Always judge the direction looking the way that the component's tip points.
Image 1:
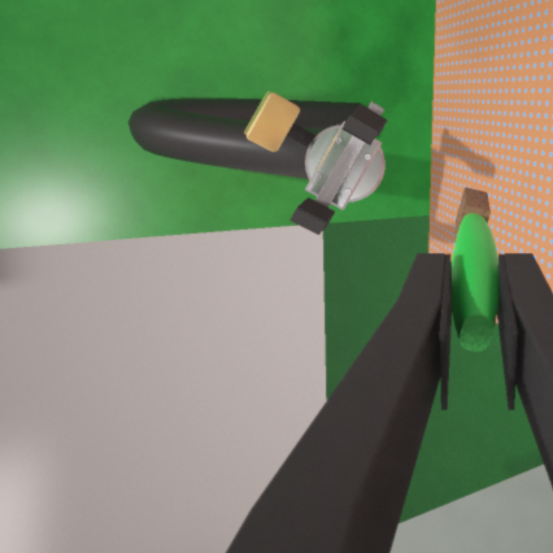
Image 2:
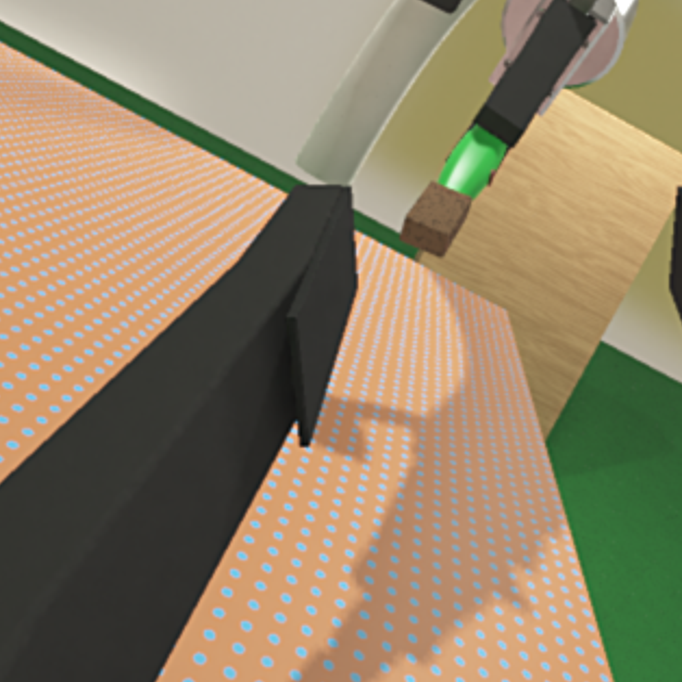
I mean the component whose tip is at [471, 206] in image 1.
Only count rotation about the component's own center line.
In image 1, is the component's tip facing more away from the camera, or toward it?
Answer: away
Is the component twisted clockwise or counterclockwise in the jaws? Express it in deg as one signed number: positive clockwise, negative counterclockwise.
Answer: 14
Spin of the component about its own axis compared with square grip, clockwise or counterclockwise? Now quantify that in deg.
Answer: 14° clockwise
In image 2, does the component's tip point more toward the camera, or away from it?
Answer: toward
